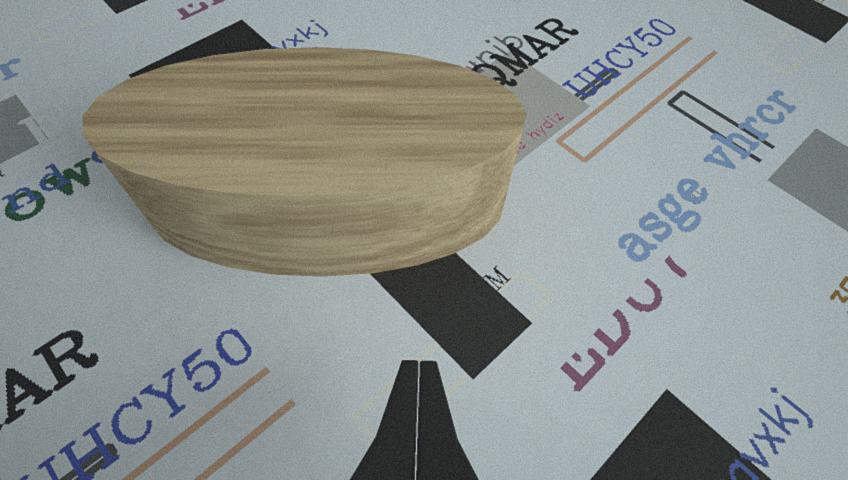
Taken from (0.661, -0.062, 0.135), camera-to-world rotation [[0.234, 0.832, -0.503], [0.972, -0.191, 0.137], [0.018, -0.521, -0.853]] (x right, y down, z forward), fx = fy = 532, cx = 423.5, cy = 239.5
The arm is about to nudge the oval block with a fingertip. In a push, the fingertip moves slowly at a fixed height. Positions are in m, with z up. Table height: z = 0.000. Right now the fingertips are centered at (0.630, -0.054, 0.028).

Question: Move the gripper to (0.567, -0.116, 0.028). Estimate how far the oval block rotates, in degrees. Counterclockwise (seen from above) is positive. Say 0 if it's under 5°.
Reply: 0
